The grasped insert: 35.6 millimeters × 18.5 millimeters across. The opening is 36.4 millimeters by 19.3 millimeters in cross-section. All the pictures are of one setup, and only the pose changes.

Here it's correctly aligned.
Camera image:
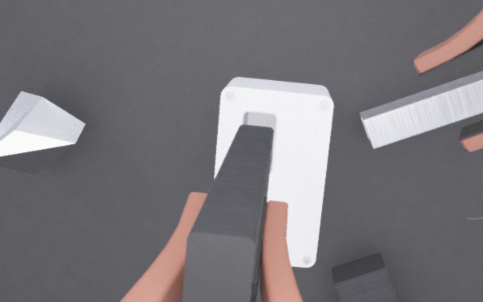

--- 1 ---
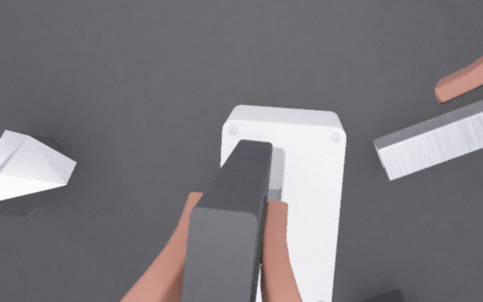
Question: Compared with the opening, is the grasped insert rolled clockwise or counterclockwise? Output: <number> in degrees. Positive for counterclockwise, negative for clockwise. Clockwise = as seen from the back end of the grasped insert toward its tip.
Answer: -2
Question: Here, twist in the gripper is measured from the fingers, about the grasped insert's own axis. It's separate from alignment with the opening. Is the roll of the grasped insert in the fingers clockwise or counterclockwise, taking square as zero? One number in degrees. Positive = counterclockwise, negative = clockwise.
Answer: 0
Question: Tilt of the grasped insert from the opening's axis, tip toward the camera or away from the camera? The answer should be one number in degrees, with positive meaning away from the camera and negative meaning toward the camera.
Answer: 7
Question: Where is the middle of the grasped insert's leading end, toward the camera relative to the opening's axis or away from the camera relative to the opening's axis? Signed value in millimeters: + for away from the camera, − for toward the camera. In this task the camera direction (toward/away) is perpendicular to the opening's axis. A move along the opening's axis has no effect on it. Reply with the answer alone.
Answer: -3.6
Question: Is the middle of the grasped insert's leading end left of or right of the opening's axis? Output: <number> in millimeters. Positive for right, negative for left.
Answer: -6.7
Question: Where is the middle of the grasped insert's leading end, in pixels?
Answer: (252, 174)
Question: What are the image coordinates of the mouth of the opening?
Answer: (264, 180)
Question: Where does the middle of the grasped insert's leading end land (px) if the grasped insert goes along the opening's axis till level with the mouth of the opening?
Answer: (253, 171)

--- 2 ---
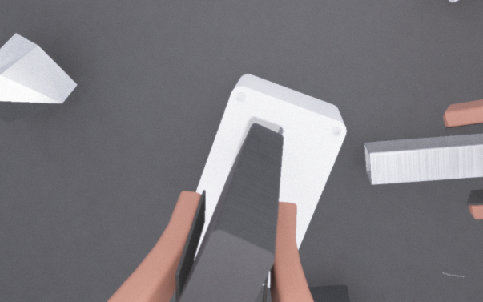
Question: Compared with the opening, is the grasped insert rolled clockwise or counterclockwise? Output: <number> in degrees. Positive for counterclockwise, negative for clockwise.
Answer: -4
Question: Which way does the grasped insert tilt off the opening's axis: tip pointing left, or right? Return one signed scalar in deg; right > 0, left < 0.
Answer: 1
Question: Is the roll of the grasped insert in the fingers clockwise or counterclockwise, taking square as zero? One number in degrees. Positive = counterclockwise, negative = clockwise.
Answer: -19
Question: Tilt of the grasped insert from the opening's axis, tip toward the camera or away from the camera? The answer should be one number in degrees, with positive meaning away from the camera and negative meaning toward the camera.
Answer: 2
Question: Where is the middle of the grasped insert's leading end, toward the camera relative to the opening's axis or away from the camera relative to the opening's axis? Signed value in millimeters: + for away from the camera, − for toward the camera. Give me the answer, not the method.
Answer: 0.2
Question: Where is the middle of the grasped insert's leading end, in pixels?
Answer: (255, 158)
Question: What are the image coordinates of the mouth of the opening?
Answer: (256, 152)
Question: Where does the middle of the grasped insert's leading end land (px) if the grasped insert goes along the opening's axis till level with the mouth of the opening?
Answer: (256, 153)

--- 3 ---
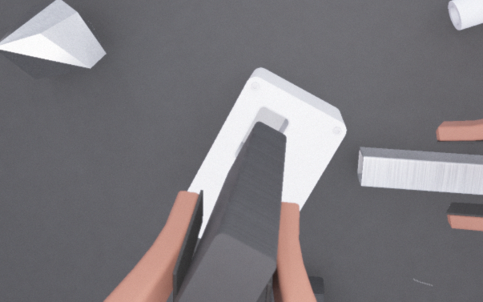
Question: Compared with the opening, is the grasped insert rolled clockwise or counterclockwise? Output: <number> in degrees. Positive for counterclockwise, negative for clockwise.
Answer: 0
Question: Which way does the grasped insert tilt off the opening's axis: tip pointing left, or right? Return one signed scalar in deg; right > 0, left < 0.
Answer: 0
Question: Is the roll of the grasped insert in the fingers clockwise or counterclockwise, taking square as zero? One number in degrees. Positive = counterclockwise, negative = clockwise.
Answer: -23
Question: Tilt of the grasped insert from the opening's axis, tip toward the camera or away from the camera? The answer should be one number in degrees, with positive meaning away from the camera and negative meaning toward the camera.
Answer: 0
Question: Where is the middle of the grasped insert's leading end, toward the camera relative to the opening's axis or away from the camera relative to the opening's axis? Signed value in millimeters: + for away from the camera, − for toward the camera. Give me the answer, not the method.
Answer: 0.0
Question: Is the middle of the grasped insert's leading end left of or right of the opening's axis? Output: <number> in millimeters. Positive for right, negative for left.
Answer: 0.0
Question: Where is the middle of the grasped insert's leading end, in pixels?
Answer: (256, 156)
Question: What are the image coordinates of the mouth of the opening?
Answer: (261, 139)
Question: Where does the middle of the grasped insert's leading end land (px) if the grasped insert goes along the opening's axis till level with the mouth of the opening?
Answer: (261, 139)

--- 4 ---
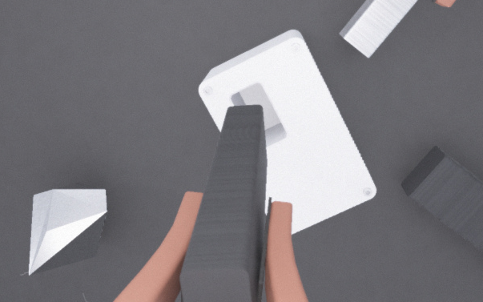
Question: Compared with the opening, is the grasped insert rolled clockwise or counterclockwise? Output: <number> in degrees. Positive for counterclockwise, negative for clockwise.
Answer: -23
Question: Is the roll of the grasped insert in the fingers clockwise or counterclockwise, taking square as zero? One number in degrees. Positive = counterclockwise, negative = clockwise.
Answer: 9
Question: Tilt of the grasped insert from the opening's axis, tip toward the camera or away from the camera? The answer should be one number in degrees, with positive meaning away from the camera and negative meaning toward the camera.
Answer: -6
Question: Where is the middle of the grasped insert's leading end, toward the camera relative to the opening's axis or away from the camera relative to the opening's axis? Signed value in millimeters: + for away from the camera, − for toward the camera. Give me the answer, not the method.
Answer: 4.7
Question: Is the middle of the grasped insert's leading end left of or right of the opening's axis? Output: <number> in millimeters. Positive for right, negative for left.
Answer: -4.5
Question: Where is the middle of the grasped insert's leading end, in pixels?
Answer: (247, 136)
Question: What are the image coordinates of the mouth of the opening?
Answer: (259, 117)
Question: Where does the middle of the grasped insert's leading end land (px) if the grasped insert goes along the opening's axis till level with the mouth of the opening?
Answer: (249, 124)

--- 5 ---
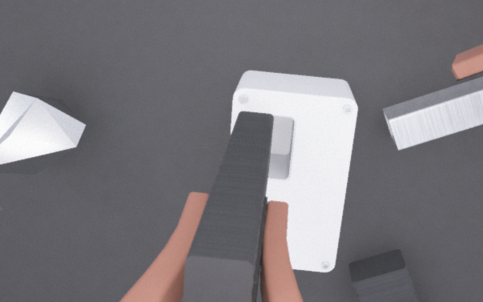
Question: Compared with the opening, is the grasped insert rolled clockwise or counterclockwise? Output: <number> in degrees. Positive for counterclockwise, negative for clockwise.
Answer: 0
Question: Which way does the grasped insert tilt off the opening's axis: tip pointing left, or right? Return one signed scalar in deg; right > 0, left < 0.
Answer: 0
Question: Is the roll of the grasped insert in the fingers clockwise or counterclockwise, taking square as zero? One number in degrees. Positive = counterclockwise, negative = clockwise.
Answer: 0
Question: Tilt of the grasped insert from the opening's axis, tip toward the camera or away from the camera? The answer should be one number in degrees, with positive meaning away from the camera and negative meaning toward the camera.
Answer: 0
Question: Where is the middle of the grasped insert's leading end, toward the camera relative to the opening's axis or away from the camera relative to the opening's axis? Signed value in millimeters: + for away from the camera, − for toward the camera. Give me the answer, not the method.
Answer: -3.3
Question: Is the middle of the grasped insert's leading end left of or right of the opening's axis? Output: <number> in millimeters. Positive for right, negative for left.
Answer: -10.8
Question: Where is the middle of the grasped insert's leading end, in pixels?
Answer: (253, 144)
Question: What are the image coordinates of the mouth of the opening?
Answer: (273, 148)
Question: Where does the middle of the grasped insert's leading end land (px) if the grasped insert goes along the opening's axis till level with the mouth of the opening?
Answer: (254, 140)

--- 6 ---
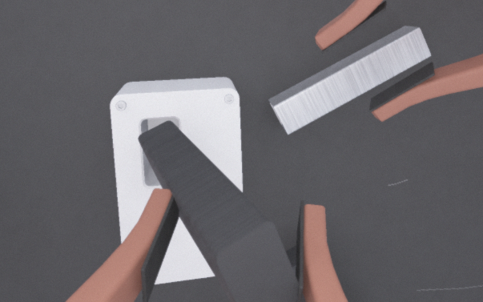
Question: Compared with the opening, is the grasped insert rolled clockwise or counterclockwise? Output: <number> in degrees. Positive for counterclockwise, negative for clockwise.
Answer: 20
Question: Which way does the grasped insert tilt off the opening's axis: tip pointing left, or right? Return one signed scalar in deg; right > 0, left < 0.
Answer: -17
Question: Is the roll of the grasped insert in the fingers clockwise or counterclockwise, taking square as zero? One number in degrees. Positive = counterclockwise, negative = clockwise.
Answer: 27
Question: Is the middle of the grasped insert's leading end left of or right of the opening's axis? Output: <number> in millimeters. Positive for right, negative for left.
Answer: 3.6
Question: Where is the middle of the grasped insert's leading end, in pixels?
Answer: (168, 157)
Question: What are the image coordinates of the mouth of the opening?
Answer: (161, 152)
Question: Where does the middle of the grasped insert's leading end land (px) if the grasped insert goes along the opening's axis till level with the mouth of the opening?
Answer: (168, 152)
